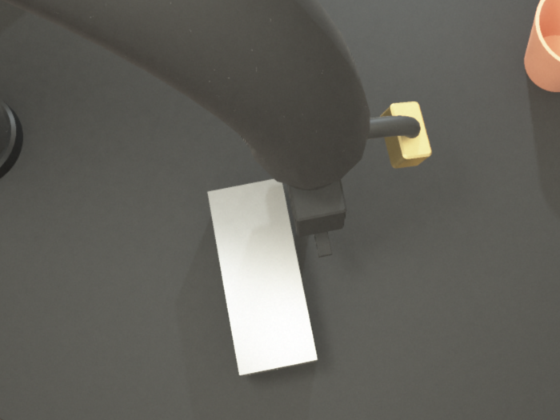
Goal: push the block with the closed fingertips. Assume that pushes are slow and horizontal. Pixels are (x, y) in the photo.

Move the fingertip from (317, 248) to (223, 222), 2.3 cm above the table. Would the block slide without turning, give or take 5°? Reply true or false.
false
